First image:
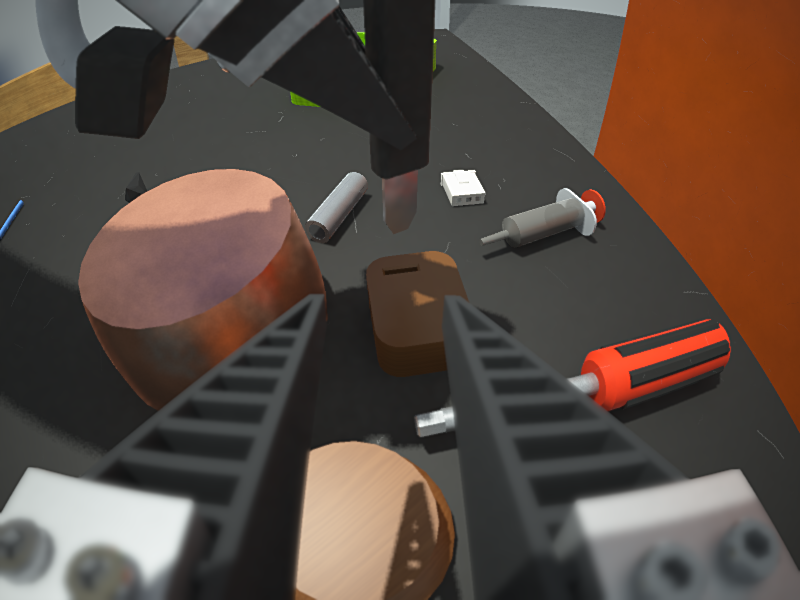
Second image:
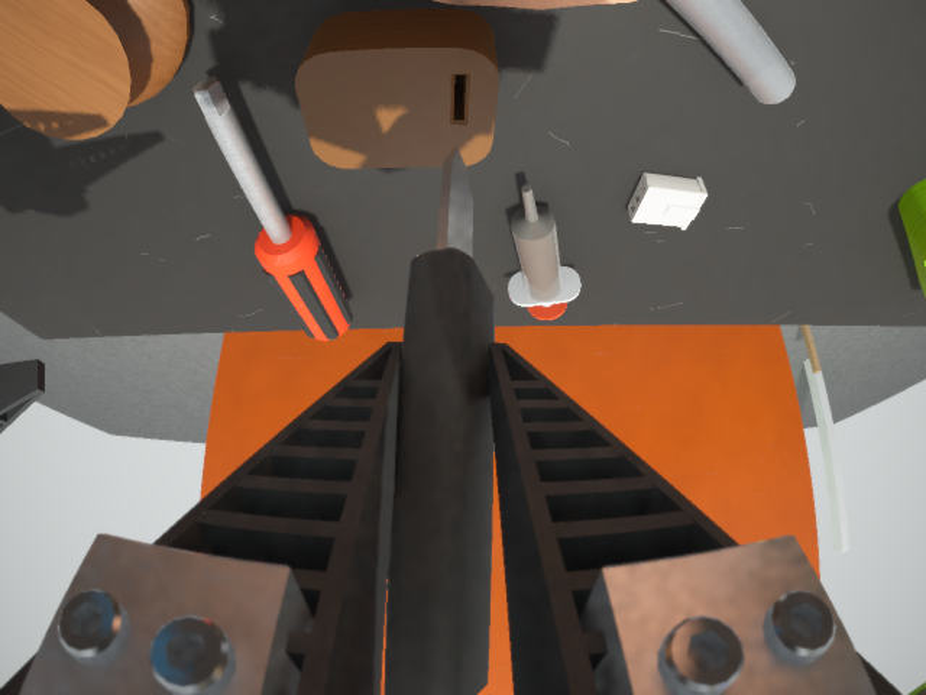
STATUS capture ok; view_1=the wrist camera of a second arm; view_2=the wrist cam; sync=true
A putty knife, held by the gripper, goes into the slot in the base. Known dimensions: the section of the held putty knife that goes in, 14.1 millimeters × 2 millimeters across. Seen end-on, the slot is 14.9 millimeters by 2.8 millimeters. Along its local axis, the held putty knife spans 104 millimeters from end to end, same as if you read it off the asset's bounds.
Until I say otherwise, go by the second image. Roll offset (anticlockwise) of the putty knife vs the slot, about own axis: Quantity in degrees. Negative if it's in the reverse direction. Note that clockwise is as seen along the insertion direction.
20

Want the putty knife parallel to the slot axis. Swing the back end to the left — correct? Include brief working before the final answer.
Tip at x=460, y=158
50 mm back along its center line: x=450, y=373
If it were straight, that would be at x=461, y=372
The difference has a component of 10.7 px to the left
At about 6.01 px/mm, that's 10.7 / 6.01 = 1.8 mm
Its back end leans asin(1.8 / 50) = 2° that way, so its tip points to the right
Answer: No

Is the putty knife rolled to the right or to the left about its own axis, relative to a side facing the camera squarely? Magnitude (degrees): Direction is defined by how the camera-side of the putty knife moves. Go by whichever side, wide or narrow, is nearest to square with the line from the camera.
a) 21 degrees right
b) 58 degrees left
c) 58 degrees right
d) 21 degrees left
d

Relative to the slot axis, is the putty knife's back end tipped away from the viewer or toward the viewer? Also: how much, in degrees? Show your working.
If it were straight, the putty knife would be seen about 43° from end-on
It's seen about 44° from end-on
Its back end leans 44 - 43 = 1° away from the viewer, so its tip points toward the viewer
Answer: Away, 1 degree

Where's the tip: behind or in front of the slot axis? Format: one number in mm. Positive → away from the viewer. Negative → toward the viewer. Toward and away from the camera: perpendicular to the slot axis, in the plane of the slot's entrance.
-0.1

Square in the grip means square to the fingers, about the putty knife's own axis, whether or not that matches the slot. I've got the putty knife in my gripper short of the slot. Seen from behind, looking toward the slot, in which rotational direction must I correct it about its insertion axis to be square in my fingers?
Clockwise

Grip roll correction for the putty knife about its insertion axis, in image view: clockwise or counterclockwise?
clockwise
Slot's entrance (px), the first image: x=401, y=269
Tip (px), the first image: x=400, y=230
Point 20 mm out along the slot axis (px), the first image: x=400, y=235
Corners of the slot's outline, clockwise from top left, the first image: x=384, y=269, x=417, y=265, x=418, y=269, x=385, y=273
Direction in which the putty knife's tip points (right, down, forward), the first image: [0.00, 0.63, 0.78]
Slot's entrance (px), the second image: x=459, y=100
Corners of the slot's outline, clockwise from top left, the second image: x=454, y=76, x=466, y=76, x=464, y=122, x=453, y=122
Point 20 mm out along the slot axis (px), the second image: x=460, y=151
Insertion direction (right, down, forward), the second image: [-0.01, -0.92, 0.40]
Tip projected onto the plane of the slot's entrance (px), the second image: x=459, y=99
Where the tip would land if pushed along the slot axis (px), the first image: x=401, y=269
